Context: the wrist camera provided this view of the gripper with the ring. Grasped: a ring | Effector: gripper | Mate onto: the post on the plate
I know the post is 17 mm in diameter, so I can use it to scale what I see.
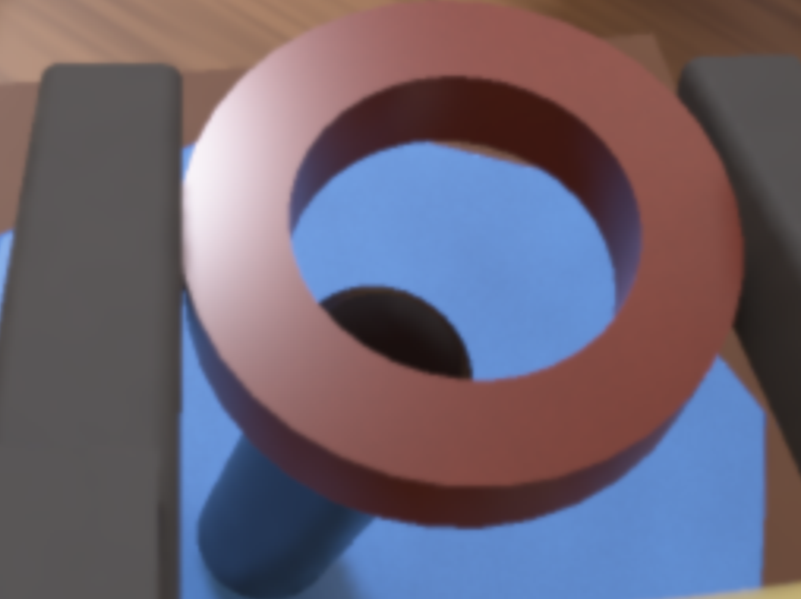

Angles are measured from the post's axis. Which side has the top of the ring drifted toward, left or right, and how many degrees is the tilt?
Left, 9.6°
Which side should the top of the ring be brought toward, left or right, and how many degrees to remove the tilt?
Right, 9.6°
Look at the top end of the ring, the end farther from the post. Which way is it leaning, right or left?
Left
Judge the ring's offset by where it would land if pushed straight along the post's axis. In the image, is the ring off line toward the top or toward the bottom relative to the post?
Toward the bottom
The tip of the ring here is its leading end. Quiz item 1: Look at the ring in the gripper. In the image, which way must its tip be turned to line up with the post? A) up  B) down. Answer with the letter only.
A
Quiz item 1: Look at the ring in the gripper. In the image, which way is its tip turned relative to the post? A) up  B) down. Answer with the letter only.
B
